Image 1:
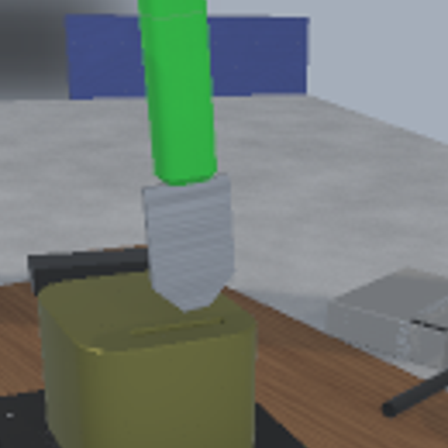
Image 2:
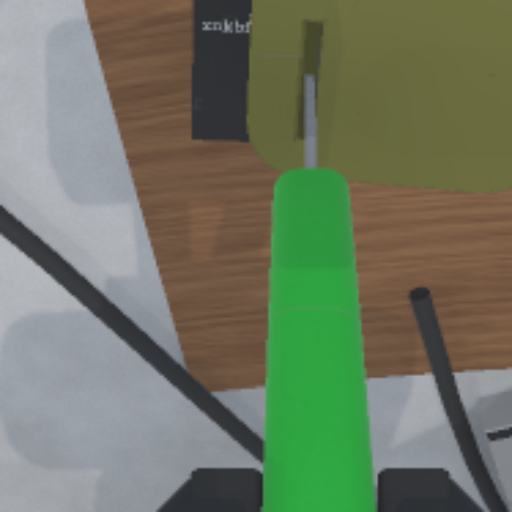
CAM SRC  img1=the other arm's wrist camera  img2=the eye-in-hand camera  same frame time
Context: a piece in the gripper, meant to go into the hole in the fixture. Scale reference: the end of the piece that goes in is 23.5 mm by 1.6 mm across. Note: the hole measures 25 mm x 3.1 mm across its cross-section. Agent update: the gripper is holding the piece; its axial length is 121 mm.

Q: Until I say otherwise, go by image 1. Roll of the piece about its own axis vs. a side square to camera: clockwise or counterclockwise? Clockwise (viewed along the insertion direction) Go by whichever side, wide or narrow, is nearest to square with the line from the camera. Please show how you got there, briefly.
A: Across its tip, its midline runs from (183, 311) to (209, 305)
Square to the camera, that would run from (182, 309) to (210, 307)
So it's rolled about 25° counterclockwise
So: Counterclockwise

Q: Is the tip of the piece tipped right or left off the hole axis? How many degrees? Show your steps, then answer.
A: Tip at (196, 308)
50 mm back along its center line: (181, 113)
If it were straight, that would be at (195, 112)
The difference has a component of 14.2 px left
At about 4.18 px/mm, that's 14.2 / 4.18 = 3.4 mm
Its tail end leans asin(3.4 / 50) = 4° that way, so its tip points right
So: Right, 4°

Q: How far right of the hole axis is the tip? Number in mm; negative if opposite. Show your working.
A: Tip at (196, 308), hole at (179, 326)
Gap along the axis ≈ 4.3 mm
Pushed straight in, it lands at (196, 323)
Its miss has a component of 17.3 px right
Scale that way ≈ 3.82 px/mm
Offset = 17.3 / 3.82 = 4.5 mm
So: 4.5

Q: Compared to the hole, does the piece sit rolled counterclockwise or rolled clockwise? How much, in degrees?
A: Counterclockwise, 4°

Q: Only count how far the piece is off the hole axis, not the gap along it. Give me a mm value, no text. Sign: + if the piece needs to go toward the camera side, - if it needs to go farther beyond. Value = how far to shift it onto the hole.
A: 2.1

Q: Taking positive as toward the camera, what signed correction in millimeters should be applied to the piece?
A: +2.1 mm

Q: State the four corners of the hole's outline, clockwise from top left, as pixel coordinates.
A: (131, 331), (220, 318), (225, 321), (135, 335)

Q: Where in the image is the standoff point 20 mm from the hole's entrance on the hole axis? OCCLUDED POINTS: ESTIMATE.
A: (178, 252)

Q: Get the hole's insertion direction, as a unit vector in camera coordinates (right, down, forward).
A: [-0.04, 0.91, 0.42]

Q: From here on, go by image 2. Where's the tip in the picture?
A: (309, 117)

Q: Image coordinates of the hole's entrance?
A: (309, 84)

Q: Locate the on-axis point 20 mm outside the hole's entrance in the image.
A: (308, 134)

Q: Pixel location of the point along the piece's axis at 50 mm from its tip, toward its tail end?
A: (312, 259)

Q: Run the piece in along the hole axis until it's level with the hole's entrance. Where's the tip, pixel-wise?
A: (309, 107)
